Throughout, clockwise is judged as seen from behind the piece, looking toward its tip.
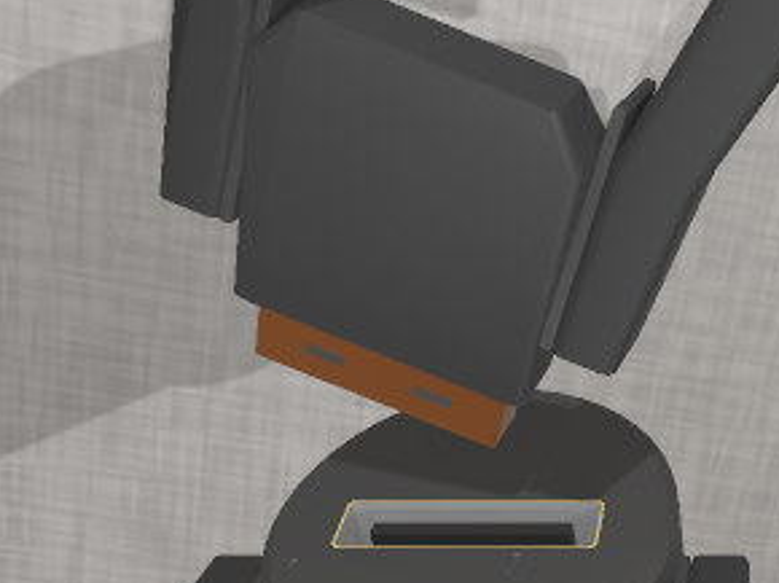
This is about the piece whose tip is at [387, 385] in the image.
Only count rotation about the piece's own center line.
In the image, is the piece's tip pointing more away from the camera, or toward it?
away
